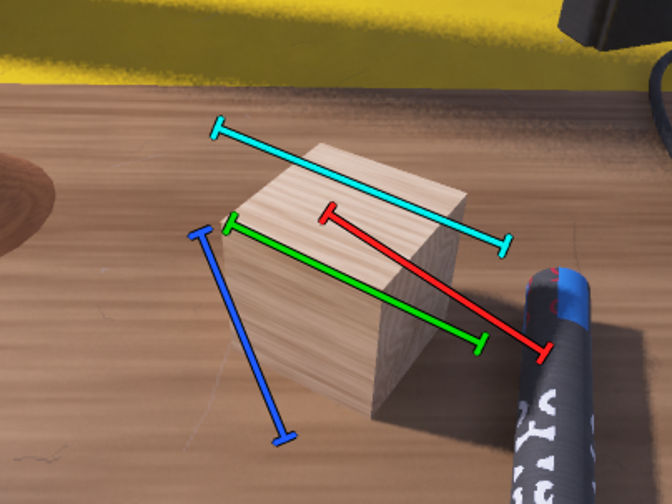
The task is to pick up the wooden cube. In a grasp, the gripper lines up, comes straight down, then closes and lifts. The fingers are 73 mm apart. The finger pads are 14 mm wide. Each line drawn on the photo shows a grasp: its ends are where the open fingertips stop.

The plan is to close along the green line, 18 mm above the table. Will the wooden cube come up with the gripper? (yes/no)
yes
